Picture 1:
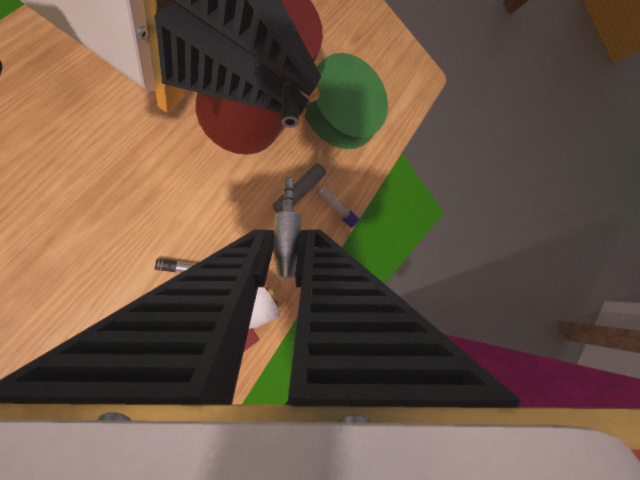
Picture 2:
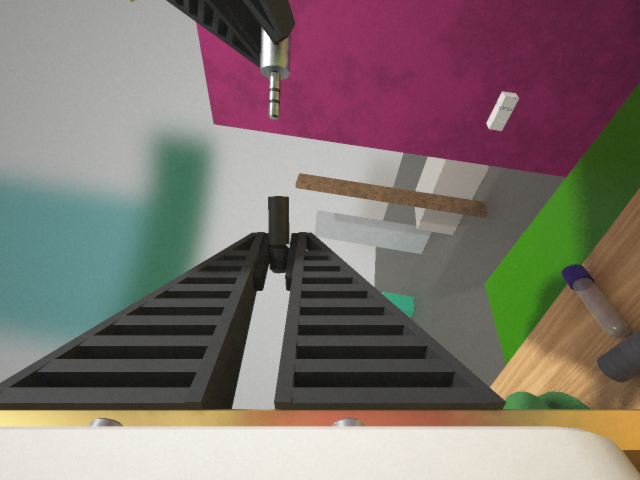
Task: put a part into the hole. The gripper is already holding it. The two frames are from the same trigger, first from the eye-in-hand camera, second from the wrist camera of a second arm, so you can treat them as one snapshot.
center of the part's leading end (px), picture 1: (289, 178)
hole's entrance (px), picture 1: (290, 122)
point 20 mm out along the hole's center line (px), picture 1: (289, 168)
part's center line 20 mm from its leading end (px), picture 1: (287, 232)
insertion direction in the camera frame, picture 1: [-0.02, -0.96, 0.28]
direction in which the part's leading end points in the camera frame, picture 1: [0.00, -0.97, 0.25]
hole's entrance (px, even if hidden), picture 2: (278, 197)
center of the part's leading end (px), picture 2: (274, 118)
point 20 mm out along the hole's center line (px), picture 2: (277, 133)
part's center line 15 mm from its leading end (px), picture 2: (275, 69)
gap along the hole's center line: 25 mm
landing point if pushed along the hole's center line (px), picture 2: (275, 197)
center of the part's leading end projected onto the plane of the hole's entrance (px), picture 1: (289, 120)

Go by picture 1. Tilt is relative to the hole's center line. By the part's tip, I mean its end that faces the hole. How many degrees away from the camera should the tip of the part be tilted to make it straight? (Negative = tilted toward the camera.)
2°

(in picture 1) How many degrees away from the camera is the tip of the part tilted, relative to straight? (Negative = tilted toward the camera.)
-2°

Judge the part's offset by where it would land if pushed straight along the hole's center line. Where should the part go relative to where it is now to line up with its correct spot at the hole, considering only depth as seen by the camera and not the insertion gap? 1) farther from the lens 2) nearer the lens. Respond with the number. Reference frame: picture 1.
1

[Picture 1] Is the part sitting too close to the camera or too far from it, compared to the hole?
Too close
